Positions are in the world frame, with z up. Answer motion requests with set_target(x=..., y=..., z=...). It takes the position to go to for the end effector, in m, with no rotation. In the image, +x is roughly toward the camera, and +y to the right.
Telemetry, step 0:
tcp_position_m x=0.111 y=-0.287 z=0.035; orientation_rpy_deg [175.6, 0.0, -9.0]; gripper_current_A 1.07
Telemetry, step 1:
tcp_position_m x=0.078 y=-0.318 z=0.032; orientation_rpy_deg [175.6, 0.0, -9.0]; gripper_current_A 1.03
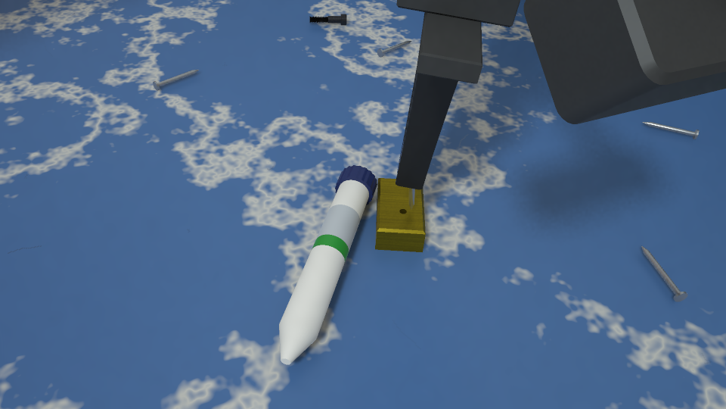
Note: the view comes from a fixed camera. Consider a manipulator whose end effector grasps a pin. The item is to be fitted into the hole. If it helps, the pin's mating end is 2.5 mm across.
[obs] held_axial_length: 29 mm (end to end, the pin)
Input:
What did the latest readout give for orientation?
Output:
[175.6, 0.0, -9.0]

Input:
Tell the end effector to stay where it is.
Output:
set_target(x=0.078, y=-0.318, z=0.032)
